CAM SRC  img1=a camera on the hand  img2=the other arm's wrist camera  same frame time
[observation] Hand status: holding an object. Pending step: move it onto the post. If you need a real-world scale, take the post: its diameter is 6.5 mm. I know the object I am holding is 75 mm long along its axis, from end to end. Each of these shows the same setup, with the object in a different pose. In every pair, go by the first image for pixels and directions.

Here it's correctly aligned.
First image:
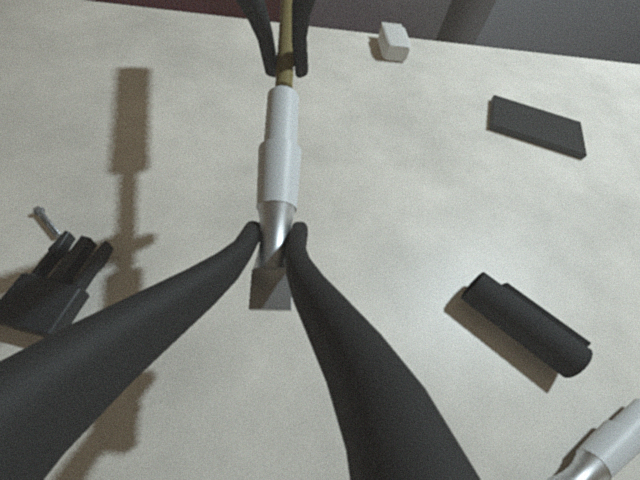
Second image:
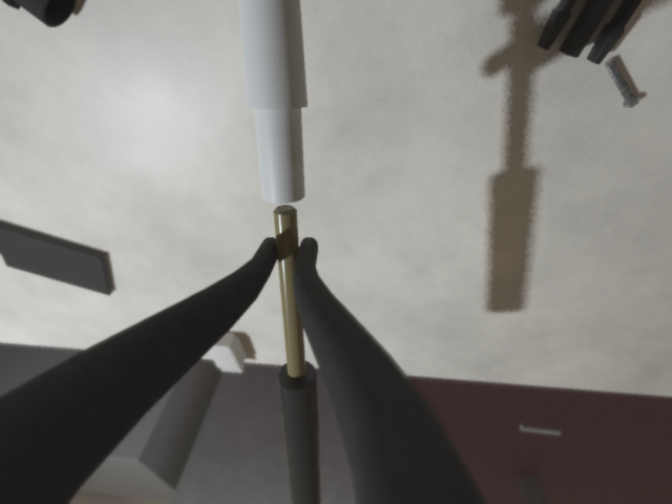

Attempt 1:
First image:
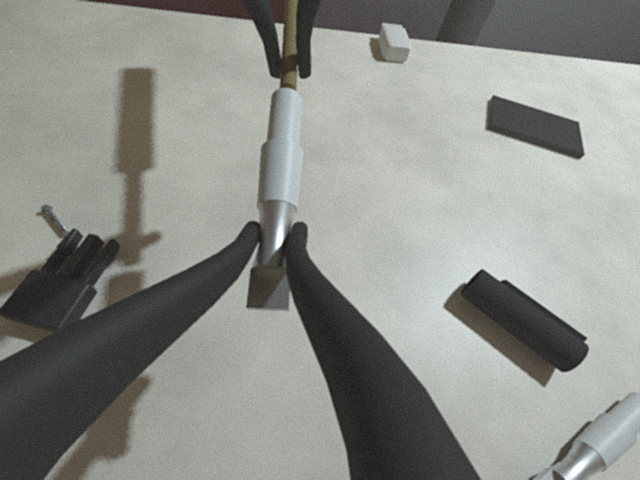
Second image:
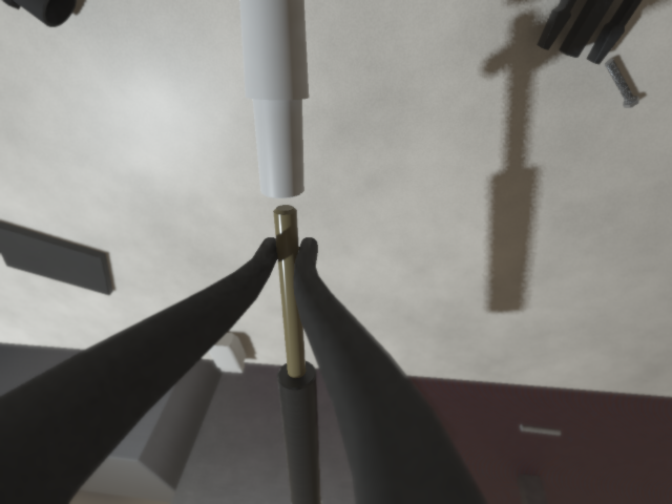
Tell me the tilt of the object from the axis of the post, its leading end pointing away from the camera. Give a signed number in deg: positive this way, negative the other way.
1

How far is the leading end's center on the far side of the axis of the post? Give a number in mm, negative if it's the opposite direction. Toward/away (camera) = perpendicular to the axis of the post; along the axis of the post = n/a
-1.7

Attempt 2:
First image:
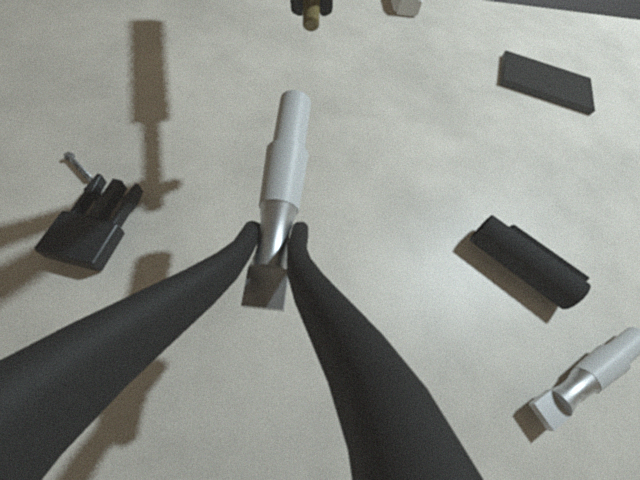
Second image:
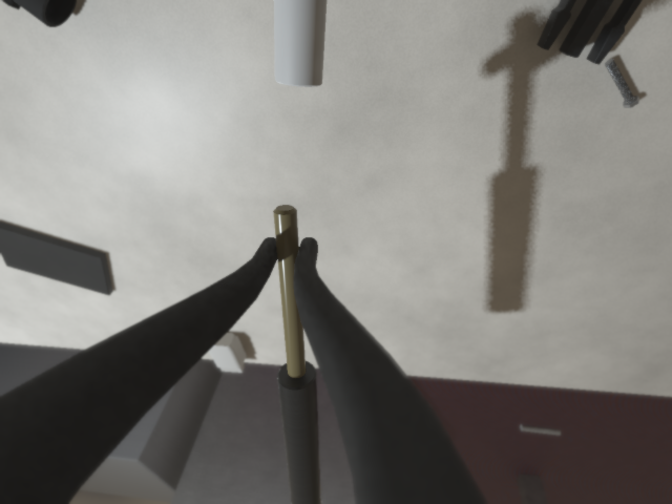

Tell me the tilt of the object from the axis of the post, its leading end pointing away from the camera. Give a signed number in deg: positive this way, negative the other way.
6

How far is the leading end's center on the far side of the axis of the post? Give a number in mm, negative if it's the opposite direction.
3.5

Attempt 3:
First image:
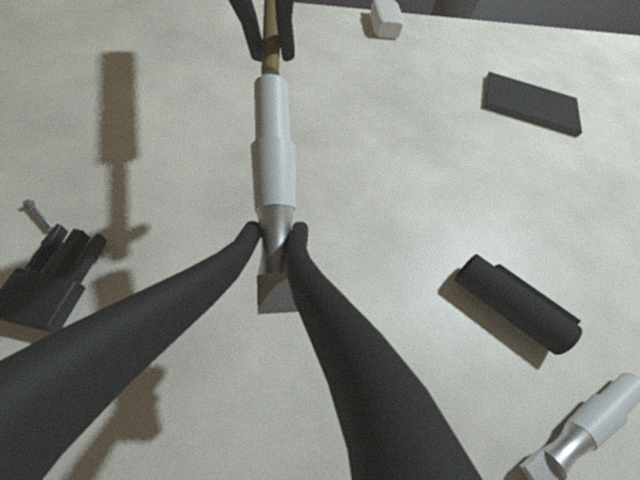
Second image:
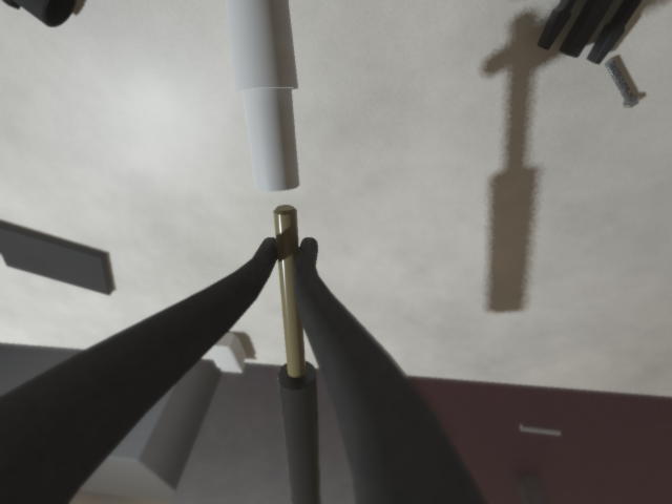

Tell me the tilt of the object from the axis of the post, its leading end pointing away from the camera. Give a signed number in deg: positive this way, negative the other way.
-5

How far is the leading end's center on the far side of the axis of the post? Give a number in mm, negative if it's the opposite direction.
-3.5
